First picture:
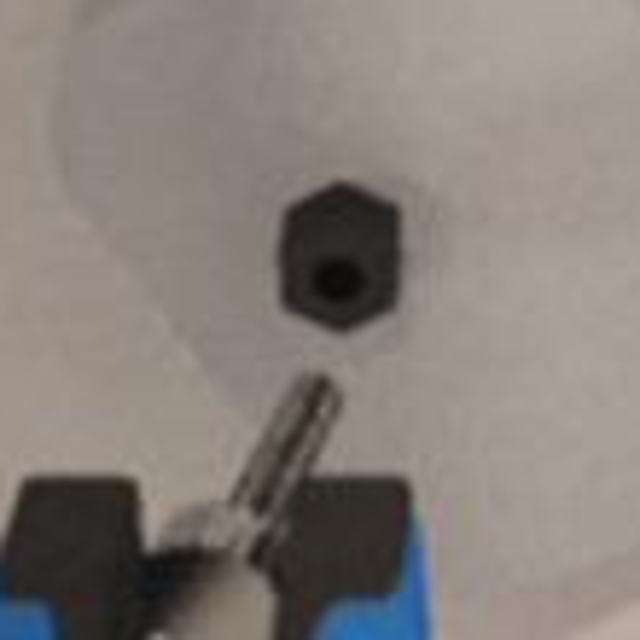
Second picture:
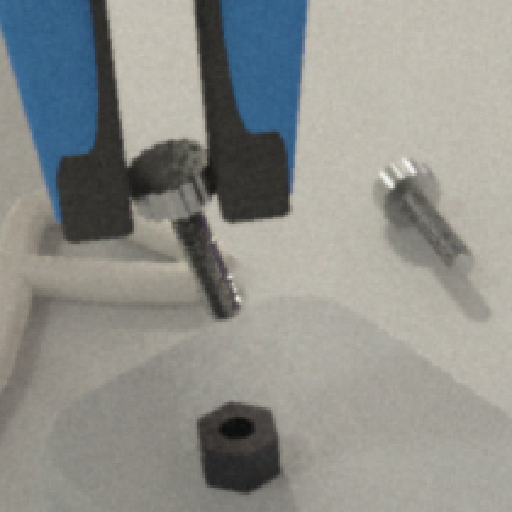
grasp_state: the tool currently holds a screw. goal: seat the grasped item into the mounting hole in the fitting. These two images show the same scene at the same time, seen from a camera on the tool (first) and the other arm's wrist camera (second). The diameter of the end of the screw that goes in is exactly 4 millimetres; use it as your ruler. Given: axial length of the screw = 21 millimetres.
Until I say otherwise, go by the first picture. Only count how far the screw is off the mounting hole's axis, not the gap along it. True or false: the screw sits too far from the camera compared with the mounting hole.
False
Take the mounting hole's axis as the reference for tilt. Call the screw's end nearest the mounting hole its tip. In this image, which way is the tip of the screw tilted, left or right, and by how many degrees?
Right, 13 degrees
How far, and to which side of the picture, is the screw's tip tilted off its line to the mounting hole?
13° to the right
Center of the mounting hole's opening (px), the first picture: (337, 280)
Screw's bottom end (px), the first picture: (319, 391)
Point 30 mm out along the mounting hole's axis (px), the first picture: (299, 556)
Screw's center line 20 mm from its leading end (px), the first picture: (215, 591)
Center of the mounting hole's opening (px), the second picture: (237, 428)
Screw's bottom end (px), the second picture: (225, 311)
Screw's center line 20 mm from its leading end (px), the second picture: (169, 175)
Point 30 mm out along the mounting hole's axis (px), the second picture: (218, 220)
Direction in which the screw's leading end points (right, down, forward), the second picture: [0.22, 0.69, 0.68]
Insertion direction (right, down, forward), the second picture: [-0.01, 0.75, 0.66]
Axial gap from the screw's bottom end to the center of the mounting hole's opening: 15.9 mm
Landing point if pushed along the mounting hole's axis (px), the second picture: (235, 417)
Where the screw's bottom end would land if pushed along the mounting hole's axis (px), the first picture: (338, 257)
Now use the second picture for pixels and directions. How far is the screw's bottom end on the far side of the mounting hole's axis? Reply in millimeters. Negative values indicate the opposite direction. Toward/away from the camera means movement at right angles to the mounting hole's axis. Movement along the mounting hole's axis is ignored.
2.0
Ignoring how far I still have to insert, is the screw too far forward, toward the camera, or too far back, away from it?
It's too far back.
